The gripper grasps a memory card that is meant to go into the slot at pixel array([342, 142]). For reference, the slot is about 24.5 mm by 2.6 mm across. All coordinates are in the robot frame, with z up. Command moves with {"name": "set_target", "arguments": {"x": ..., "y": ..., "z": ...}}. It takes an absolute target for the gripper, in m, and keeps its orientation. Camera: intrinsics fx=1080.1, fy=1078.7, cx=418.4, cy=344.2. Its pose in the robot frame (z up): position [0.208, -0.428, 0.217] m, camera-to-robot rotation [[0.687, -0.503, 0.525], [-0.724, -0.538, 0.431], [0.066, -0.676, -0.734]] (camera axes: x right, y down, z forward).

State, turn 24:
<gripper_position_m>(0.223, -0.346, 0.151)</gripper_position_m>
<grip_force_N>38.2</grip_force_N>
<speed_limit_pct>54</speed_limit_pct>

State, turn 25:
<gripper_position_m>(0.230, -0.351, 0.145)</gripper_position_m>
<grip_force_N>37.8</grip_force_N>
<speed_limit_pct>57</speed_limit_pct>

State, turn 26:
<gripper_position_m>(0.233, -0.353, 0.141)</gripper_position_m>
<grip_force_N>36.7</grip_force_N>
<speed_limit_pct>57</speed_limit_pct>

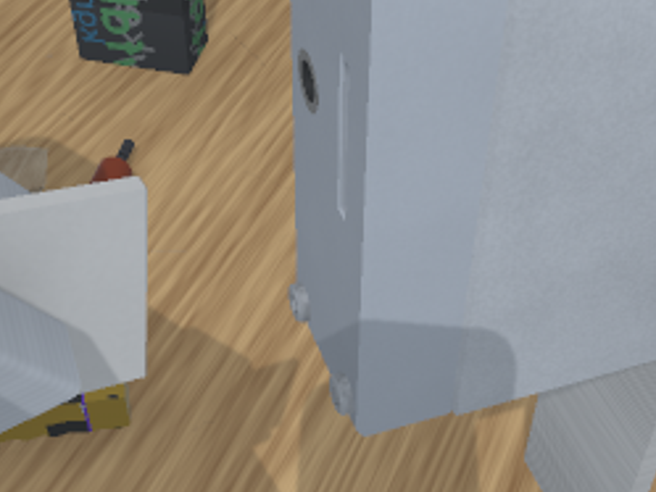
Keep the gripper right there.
{"name": "set_target", "arguments": {"x": 0.233, "y": -0.353, "z": 0.141}}
